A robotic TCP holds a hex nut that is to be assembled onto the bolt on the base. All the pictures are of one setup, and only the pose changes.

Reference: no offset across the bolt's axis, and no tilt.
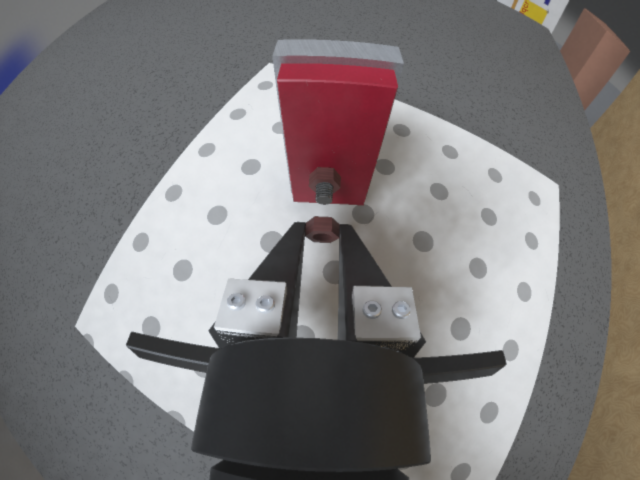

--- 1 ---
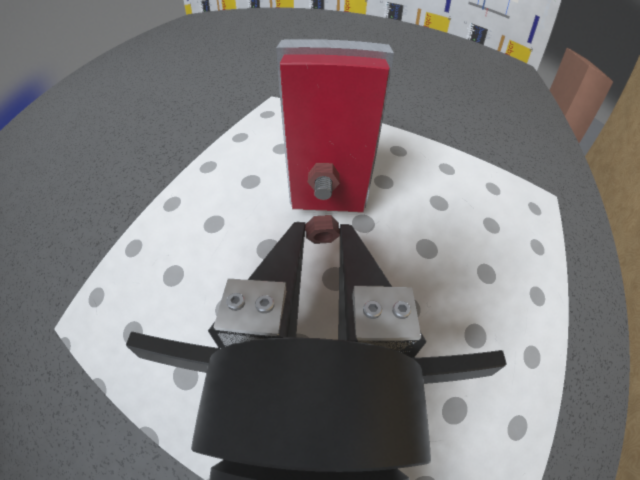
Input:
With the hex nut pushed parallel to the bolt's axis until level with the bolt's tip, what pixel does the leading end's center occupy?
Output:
[322, 203]

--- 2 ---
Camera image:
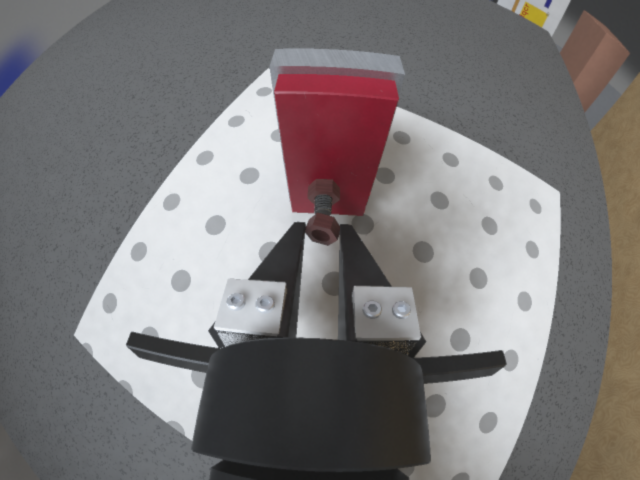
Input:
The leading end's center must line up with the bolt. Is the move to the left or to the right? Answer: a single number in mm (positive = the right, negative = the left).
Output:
-1
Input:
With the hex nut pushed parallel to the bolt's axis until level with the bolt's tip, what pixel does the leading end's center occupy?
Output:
[325, 212]

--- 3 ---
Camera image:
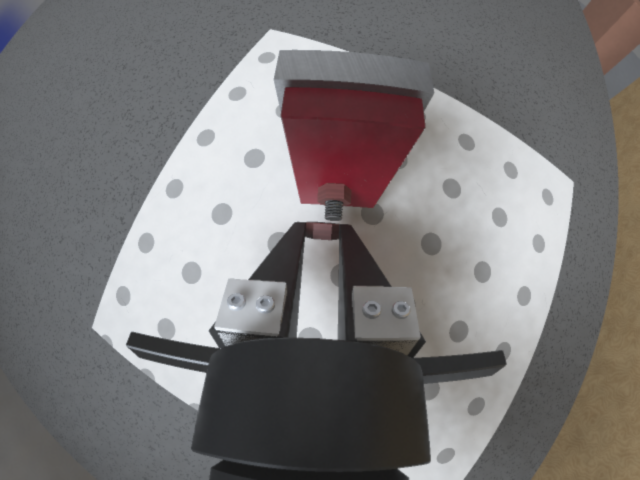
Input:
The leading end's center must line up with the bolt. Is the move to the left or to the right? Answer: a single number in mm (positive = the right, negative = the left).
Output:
4
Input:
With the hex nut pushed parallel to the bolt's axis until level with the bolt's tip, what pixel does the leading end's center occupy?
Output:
[323, 218]

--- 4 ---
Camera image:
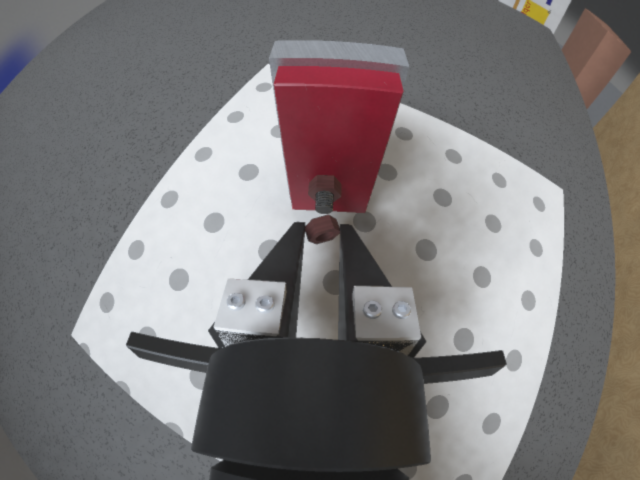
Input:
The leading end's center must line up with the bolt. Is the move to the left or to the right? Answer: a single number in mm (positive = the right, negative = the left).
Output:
1
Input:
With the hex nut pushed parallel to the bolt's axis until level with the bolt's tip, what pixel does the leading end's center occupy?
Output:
[320, 213]

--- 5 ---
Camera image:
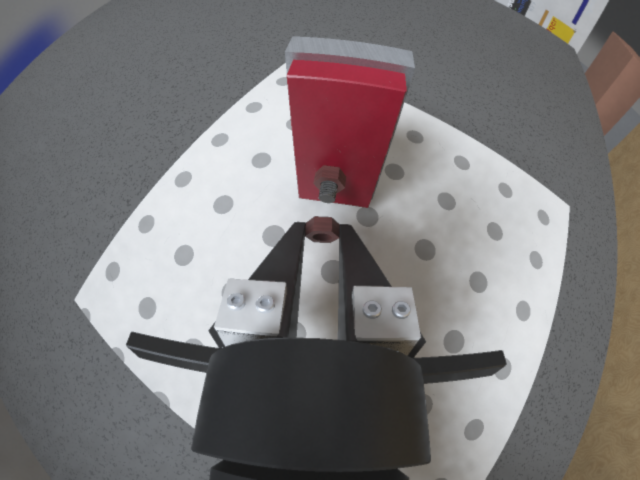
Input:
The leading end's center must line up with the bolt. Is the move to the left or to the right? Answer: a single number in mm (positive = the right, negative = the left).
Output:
0
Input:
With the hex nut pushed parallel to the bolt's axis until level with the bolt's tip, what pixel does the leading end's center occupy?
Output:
[326, 199]

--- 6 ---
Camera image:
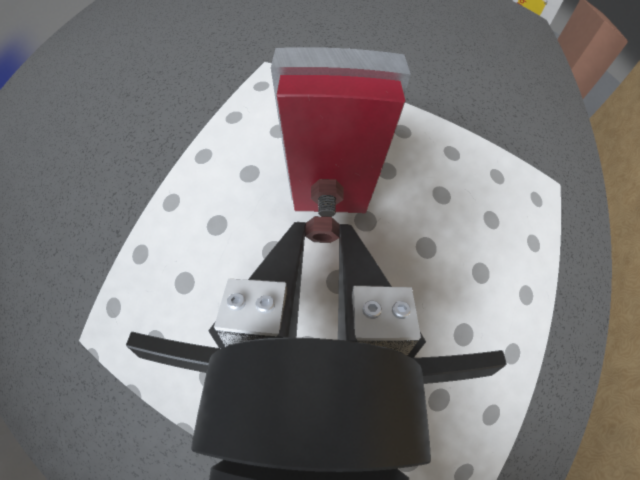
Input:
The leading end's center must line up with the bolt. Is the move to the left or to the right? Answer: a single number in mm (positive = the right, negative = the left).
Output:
2
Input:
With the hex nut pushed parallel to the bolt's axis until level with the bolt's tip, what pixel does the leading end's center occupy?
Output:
[323, 213]

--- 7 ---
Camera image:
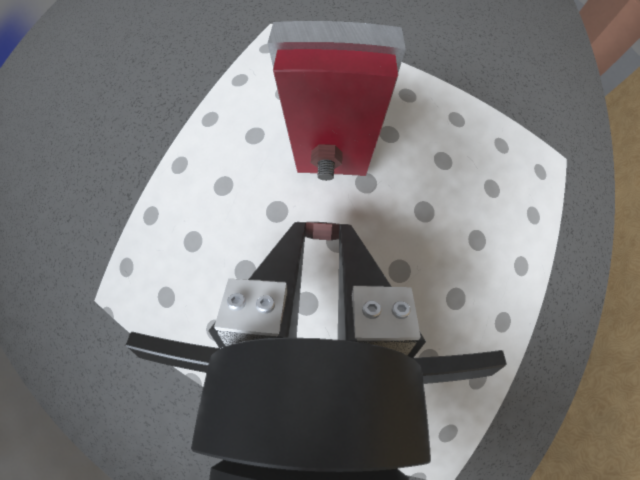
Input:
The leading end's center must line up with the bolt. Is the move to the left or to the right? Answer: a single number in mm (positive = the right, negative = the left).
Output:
0
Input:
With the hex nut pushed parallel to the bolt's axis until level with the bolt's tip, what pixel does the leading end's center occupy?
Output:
[325, 175]
